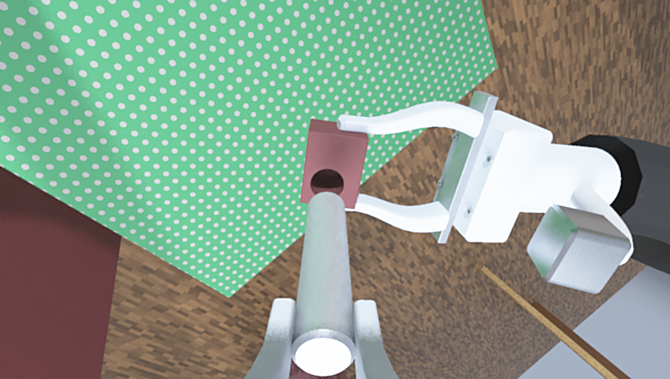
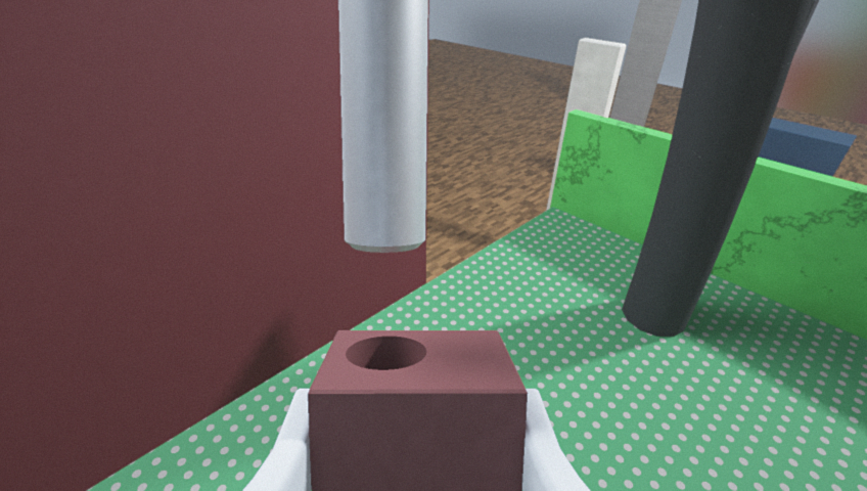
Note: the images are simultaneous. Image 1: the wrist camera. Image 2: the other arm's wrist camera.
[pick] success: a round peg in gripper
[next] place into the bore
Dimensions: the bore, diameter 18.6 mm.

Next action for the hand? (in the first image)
It's lined up and straight, so slide it straight in.
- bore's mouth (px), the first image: (327, 184)
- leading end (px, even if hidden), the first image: (326, 206)
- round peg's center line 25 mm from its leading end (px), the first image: (326, 236)
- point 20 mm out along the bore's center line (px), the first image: (326, 201)
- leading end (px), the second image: (385, 245)
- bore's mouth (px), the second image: (386, 351)
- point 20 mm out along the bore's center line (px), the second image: (386, 266)
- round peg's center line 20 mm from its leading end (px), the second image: (384, 152)
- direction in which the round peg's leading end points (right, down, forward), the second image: [-0.01, 0.98, 0.18]
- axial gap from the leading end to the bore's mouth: 24.8 mm
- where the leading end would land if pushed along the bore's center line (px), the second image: (386, 351)
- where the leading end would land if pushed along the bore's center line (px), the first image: (327, 184)
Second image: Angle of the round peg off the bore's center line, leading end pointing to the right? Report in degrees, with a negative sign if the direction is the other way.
0
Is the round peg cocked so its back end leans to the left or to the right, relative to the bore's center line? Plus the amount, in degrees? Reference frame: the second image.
0°
